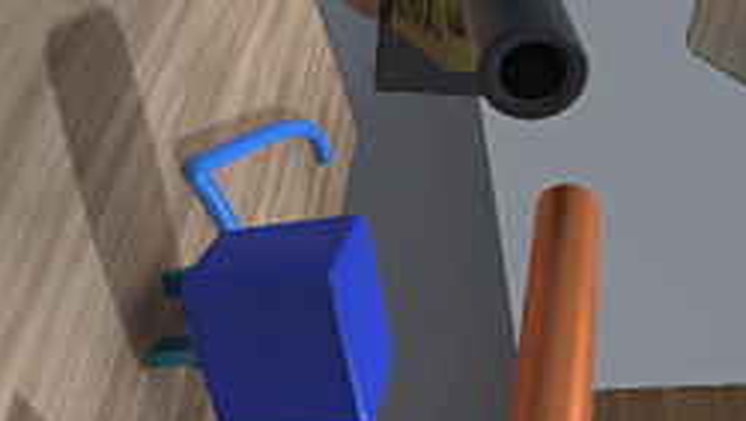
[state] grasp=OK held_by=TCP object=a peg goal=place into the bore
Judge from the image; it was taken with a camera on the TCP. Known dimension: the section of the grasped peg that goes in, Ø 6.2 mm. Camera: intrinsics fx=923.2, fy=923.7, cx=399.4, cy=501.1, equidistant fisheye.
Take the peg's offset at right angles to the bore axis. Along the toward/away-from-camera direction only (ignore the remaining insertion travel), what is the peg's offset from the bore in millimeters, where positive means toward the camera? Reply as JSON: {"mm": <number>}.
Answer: {"mm": -11.4}
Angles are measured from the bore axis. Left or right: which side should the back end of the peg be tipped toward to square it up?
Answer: Right
